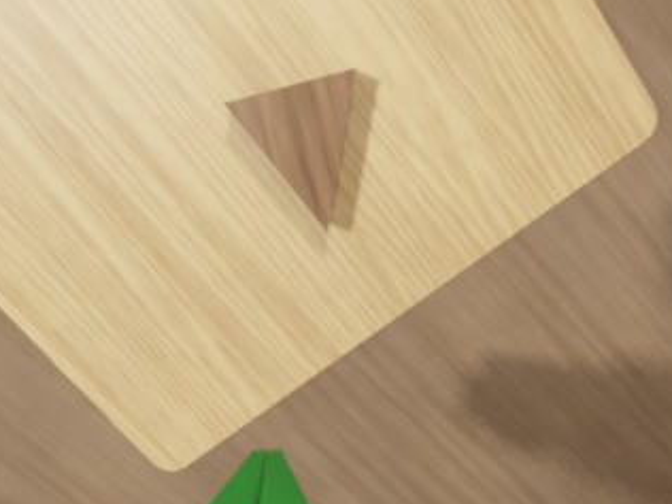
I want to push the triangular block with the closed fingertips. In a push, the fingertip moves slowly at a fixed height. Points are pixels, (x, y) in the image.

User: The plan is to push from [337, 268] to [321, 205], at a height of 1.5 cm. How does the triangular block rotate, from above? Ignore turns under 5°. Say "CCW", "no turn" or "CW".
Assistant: no turn

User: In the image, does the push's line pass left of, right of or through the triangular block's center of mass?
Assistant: Through it

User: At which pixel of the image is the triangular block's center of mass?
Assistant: [303, 134]
